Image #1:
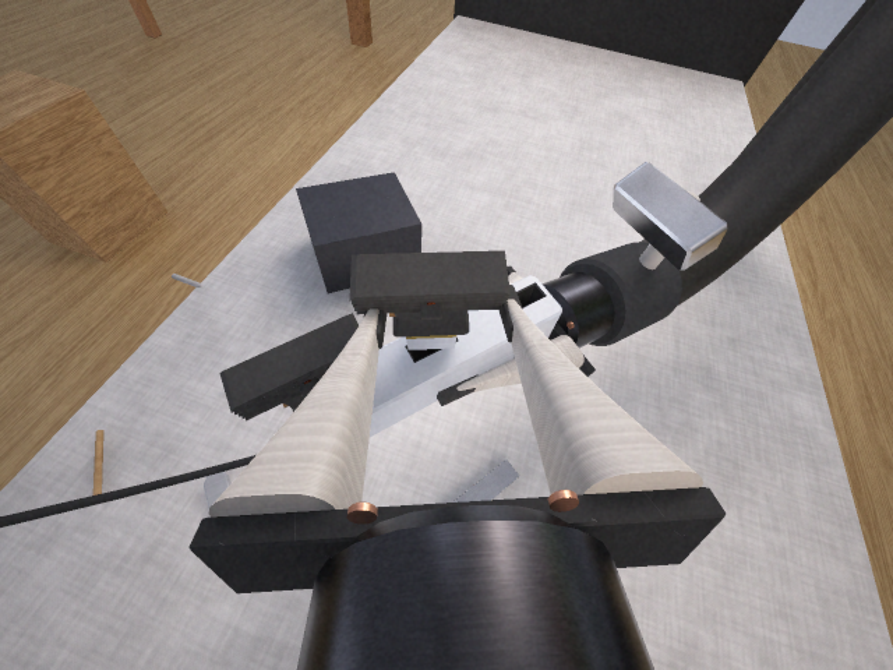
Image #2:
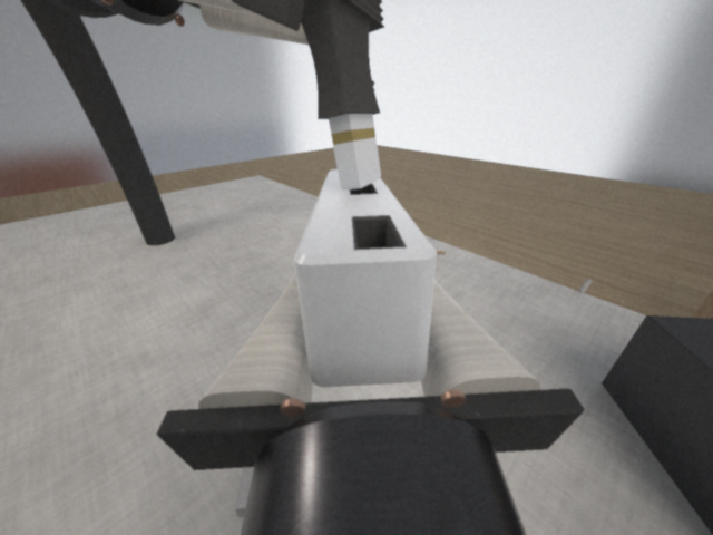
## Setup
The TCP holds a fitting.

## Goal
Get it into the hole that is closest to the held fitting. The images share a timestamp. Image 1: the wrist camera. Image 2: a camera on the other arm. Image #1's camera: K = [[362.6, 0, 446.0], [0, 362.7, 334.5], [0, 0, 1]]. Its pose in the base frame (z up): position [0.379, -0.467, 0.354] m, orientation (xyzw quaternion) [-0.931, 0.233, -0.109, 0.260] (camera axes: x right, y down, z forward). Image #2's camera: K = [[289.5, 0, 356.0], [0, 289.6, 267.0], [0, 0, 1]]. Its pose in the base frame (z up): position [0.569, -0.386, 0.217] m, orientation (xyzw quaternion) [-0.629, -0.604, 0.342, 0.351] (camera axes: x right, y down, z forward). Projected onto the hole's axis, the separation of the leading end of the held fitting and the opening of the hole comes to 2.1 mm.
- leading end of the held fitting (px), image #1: (431, 341)
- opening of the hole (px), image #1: (431, 343)
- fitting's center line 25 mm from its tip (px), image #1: (431, 324)
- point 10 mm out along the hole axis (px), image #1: (431, 335)
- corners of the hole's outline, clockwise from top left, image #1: (407, 346), (447, 326), (456, 340), (415, 361)
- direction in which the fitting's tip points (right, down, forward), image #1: [-0.03, 0.35, 0.94]
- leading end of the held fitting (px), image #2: (362, 183)
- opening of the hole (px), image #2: (362, 188)
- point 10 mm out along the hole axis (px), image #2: (361, 165)
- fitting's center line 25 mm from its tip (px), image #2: (353, 124)
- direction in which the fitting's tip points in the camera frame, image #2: [0.17, 0.91, 0.39]
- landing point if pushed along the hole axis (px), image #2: (362, 188)
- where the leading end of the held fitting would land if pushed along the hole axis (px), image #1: (431, 343)

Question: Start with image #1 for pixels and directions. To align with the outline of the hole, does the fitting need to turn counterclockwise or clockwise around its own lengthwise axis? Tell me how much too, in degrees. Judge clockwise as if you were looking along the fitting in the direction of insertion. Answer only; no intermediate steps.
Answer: 26° counterclockwise

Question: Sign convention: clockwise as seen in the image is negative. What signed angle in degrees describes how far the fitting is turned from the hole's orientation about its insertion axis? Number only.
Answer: -26

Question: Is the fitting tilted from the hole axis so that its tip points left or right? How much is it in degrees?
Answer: 1° left

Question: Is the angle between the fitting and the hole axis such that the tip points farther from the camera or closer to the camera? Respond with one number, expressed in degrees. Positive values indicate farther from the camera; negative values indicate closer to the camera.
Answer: 8

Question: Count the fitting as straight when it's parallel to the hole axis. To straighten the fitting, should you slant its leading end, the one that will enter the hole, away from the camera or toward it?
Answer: toward
